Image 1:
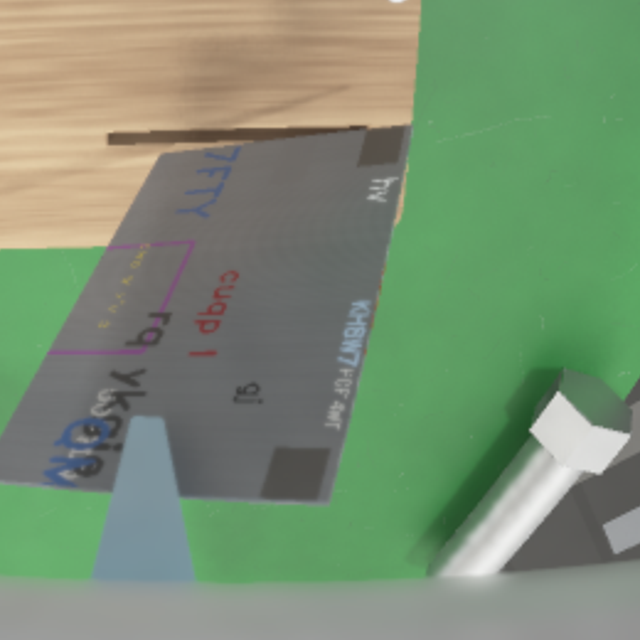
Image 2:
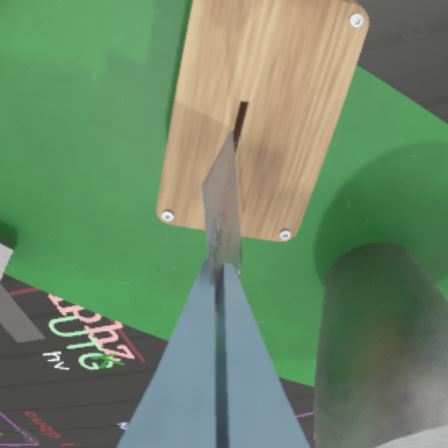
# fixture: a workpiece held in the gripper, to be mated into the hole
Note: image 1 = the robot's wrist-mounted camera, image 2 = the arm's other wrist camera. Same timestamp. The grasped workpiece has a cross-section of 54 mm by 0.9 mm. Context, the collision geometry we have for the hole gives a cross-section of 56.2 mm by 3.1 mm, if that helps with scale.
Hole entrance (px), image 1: (238, 136)
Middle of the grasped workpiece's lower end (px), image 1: (281, 140)
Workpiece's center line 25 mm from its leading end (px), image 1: (250, 216)
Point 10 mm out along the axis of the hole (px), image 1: (241, 157)
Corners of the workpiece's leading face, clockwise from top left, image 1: (166, 152), (405, 124), (406, 128), (167, 155)
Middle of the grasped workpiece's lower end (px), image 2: (236, 196)
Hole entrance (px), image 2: (229, 162)
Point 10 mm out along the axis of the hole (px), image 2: (229, 176)
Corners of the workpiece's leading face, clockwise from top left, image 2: (230, 133), (233, 133), (242, 255), (240, 255)
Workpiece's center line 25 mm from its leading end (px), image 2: (232, 215)
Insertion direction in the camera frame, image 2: [0.00, -0.51, 0.86]
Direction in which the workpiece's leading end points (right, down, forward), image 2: [0.08, -0.18, 0.98]
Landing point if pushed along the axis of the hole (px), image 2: (236, 179)
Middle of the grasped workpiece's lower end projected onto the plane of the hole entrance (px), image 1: (274, 115)
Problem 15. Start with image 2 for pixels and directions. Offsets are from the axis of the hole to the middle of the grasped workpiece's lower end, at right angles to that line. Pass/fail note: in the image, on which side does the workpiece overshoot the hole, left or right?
Right
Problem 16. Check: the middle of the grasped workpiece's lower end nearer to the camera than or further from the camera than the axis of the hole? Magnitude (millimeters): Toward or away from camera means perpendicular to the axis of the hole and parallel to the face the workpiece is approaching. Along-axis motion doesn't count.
8.5 mm further
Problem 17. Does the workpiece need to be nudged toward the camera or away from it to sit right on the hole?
Toward it
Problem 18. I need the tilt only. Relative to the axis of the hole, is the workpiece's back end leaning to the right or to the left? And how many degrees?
4° left
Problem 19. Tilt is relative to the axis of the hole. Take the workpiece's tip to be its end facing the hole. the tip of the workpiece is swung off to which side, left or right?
right
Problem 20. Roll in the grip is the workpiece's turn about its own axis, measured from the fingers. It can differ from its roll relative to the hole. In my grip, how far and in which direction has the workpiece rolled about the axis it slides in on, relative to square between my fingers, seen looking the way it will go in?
19° counterclockwise
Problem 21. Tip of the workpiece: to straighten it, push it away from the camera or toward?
Toward
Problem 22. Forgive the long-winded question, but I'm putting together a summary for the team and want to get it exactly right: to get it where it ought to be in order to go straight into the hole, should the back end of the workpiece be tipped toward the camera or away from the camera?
Away
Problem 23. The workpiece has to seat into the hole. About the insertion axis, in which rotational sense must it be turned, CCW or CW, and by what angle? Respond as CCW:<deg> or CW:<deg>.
CW:17
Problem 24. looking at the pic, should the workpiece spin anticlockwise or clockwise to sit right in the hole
clockwise
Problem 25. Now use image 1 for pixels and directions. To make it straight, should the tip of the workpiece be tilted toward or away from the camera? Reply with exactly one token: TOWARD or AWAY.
AWAY
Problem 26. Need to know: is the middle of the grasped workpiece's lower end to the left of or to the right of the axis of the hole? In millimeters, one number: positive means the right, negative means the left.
8.4
